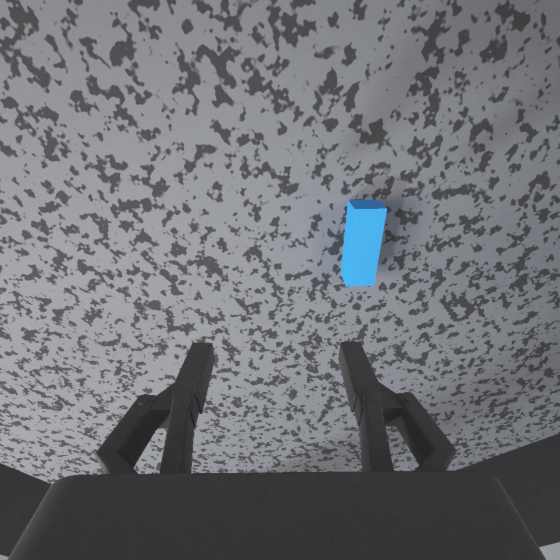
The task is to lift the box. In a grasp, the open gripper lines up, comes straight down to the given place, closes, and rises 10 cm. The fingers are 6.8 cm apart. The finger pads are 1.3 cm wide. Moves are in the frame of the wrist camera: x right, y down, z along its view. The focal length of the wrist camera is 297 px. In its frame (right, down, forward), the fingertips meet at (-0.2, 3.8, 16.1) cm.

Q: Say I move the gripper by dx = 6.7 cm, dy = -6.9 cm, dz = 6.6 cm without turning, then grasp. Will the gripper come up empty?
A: No
